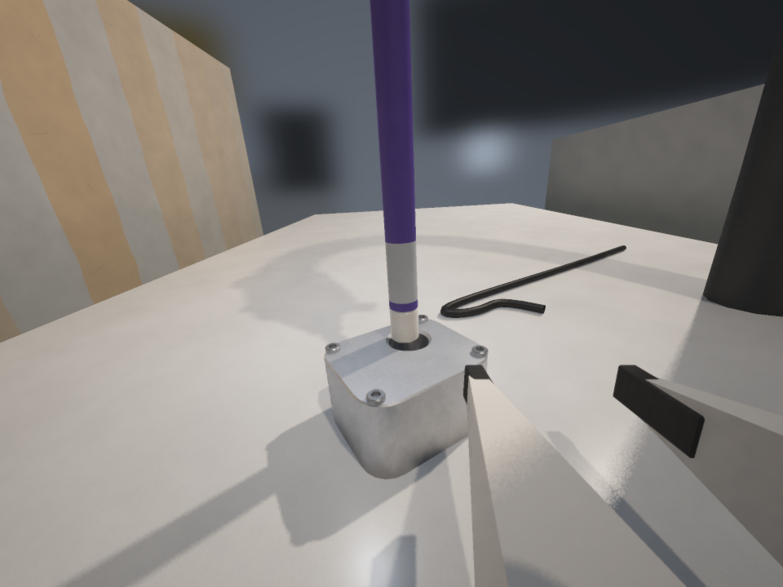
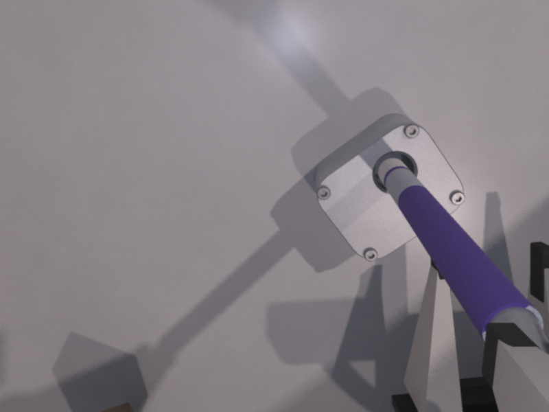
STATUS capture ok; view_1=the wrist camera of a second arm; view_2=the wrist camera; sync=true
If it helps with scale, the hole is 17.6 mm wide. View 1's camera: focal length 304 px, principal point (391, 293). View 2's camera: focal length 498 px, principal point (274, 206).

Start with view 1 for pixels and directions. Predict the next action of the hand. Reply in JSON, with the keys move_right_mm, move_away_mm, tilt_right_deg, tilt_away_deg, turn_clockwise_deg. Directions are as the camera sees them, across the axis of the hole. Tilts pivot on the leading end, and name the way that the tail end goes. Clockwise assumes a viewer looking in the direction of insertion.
{"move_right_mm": 1.6, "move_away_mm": -1.1, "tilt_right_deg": 0, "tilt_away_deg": 0, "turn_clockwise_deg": 0}
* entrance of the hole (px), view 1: (408, 339)
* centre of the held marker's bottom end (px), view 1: (405, 337)
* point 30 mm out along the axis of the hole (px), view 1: (405, 273)
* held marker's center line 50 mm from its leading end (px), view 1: (399, 222)
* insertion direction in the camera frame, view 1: [0.06, 0.94, 0.35]
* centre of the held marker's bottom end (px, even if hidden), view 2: (391, 170)
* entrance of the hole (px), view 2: (395, 173)
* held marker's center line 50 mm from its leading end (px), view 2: (419, 207)
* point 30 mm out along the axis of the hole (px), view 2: (410, 192)
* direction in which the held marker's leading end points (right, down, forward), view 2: [0.03, -0.32, 0.95]
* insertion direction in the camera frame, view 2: [0.03, -0.32, 0.95]
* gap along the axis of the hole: 0.2 mm
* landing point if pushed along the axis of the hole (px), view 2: (391, 170)
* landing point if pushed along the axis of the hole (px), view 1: (405, 337)
